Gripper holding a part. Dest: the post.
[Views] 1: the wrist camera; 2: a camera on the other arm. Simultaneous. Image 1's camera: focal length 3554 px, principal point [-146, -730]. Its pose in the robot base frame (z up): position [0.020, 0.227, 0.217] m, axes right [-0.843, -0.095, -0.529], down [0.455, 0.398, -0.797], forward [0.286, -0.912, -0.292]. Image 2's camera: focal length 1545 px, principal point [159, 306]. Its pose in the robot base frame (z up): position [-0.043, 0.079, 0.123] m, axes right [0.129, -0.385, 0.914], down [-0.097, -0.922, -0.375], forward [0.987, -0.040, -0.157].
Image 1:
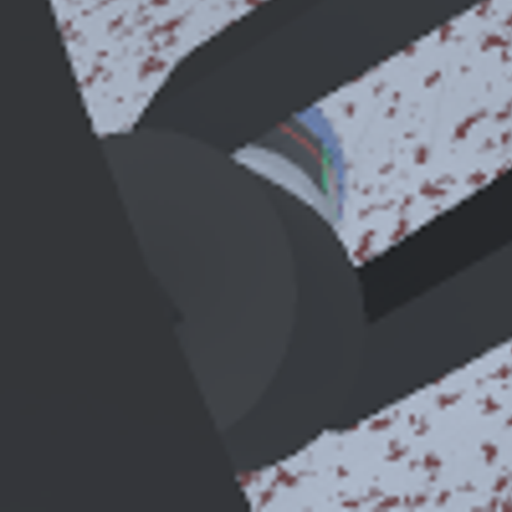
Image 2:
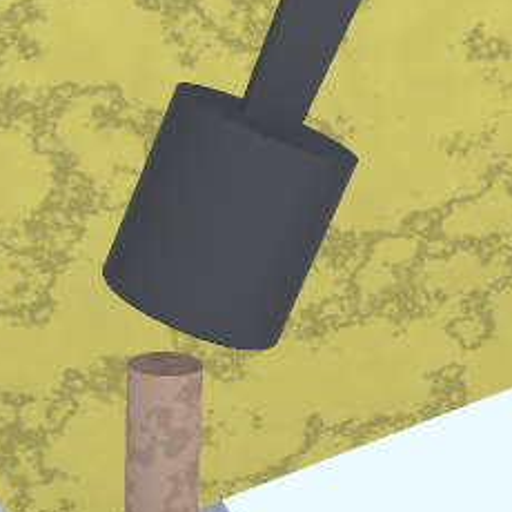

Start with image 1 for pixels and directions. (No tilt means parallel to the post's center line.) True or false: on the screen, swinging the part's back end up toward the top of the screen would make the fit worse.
True
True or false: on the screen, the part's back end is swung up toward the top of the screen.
True
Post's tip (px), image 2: [165, 363]
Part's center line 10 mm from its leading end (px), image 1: [175, 303]
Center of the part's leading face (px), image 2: [188, 307]
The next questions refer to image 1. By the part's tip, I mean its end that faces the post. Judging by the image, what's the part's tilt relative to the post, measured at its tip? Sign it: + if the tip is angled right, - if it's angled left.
11°
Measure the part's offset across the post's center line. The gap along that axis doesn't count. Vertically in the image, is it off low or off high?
High
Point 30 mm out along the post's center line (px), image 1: [181, 491]
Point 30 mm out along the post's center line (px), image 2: [175, 8]
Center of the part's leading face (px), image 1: [222, 322]
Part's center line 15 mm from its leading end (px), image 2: [259, 142]
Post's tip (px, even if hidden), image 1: [213, 349]
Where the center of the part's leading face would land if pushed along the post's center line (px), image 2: [186, 372]
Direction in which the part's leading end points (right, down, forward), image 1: [0.33, 0.36, 0.87]
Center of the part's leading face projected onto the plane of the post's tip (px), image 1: [227, 300]
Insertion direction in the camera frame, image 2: [-0.03, 0.96, 0.29]
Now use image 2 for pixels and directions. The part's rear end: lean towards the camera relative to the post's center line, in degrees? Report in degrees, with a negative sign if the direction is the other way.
-1
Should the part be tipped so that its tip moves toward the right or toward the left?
Its tip should move toward the right.
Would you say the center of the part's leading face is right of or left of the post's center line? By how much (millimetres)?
2 mm right
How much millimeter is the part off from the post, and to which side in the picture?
2 mm to the right
